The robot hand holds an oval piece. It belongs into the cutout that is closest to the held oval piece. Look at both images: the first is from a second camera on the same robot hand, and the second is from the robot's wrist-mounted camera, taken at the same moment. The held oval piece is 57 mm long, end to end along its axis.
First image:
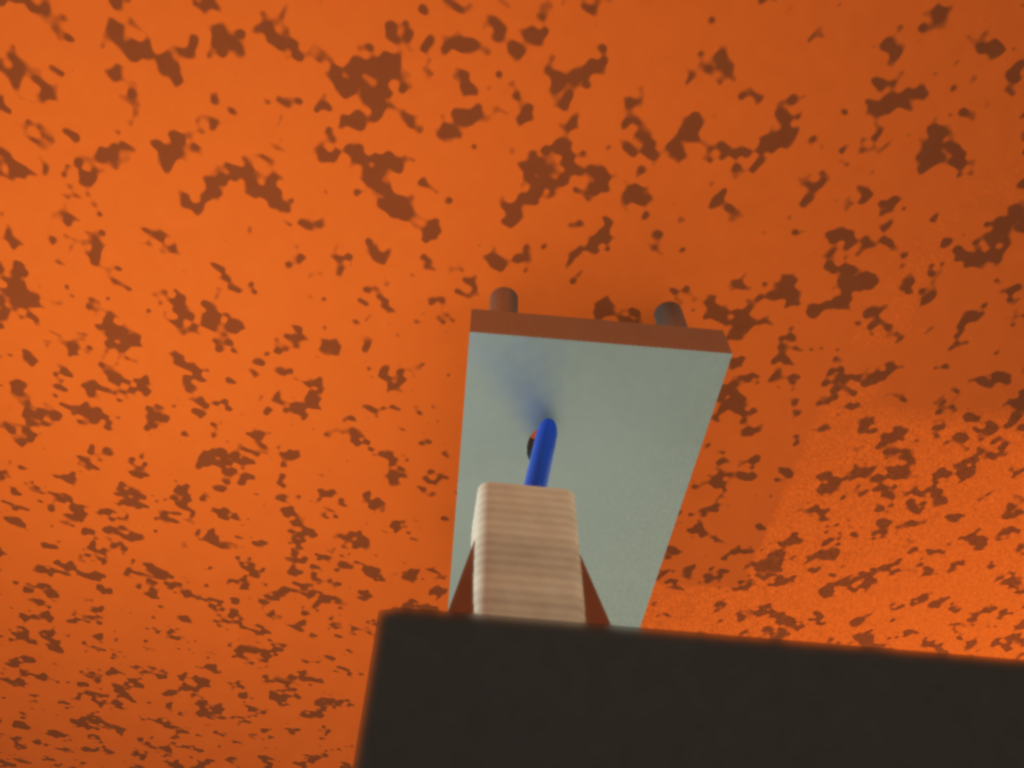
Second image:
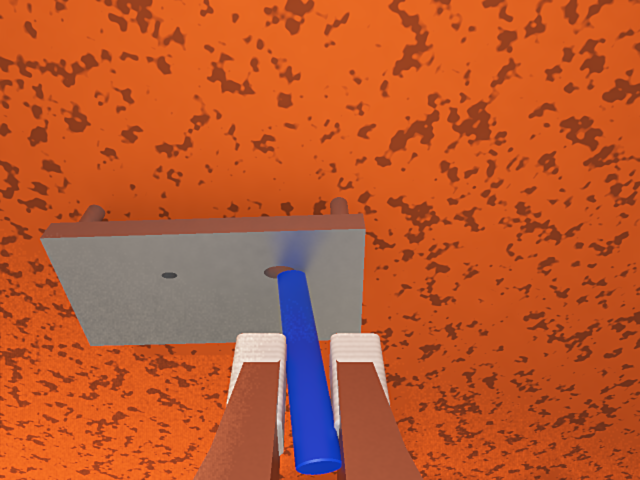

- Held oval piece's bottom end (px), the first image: (546, 436)
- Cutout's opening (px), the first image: (540, 446)
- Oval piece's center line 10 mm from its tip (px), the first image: (538, 471)
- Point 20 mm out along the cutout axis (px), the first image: (544, 537)
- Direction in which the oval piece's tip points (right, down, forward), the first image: [0.16, -0.49, 0.86]
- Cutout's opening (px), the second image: (279, 272)
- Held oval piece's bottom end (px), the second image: (291, 275)
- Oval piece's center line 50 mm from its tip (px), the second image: (313, 429)
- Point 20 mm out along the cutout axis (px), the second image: (275, 330)
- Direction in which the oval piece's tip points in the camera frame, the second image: [-0.11, -0.45, 0.89]
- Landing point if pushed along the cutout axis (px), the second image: (291, 273)
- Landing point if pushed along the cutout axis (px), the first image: (546, 433)
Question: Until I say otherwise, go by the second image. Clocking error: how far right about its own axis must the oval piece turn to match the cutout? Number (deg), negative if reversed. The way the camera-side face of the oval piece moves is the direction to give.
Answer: -2
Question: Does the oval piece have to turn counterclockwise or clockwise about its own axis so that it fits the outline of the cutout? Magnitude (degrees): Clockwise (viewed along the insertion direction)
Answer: Counterclockwise, 2°
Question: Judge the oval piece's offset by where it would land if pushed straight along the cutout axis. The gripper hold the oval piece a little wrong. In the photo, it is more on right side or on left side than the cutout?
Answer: Right side
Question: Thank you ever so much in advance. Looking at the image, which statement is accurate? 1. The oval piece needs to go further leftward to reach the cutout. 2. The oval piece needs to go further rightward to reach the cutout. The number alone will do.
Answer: 1
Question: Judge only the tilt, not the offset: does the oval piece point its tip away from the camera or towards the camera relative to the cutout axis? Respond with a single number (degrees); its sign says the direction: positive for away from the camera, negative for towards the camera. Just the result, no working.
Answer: 11
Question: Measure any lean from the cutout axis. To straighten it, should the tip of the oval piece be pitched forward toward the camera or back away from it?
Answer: The tip should be pitched forward toward the camera.
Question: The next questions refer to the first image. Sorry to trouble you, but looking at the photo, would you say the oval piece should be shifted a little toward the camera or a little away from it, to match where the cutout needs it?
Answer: away
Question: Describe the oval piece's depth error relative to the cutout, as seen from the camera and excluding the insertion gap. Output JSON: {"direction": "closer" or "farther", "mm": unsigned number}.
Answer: {"direction": "closer", "mm": 2.8}
